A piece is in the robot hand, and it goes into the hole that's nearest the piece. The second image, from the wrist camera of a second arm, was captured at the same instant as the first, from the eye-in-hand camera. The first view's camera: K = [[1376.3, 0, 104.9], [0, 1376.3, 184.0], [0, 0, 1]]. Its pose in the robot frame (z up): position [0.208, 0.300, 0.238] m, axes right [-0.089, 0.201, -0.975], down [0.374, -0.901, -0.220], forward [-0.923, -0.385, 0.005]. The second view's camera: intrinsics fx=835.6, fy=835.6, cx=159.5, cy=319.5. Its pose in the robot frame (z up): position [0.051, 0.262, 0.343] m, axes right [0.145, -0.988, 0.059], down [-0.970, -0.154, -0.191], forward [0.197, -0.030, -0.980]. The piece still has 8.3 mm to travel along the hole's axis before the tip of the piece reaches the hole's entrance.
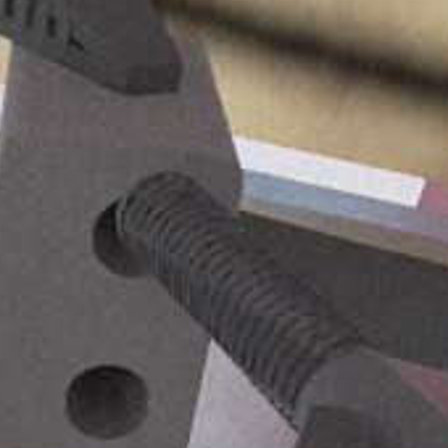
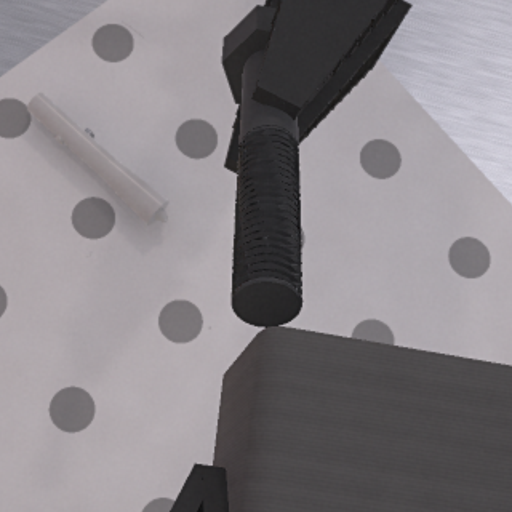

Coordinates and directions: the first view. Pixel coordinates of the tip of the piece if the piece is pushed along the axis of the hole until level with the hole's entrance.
(152, 178)
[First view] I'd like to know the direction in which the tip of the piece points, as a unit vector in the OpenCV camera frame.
[-0.42, -0.43, 0.80]
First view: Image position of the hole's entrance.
(138, 237)
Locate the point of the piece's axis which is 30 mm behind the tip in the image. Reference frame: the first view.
(315, 367)
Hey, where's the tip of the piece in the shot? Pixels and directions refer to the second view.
(266, 305)
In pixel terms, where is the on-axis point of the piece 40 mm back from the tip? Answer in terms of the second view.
(268, 132)
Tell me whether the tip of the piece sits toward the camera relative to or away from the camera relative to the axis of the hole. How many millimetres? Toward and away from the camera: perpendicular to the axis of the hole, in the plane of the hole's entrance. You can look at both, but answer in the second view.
toward, 1.4 mm
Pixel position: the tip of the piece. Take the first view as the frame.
(156, 210)
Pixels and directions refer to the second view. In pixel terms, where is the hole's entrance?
(314, 371)
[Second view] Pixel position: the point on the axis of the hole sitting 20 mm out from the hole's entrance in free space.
(325, 235)
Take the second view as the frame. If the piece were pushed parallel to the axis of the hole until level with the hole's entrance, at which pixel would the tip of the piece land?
(260, 363)
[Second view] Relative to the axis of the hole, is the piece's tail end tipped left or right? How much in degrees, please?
left, 4.5 degrees
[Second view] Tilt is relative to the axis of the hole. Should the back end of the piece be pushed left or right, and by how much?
Right, 4.5°
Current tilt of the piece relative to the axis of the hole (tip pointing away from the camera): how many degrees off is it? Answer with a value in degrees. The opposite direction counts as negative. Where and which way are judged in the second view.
-23.5
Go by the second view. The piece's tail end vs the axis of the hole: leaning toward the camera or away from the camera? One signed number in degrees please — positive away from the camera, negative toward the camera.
23.5
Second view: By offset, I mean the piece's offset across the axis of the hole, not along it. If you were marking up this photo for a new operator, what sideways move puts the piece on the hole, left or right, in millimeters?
Right, 7.1 mm
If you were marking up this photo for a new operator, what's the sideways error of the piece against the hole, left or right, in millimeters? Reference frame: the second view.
Left, 7.1 mm
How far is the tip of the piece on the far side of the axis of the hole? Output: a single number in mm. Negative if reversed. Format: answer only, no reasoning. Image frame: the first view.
-6.8
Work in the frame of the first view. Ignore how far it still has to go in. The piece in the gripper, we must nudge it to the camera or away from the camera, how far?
Away from the camera, 6.8 mm.
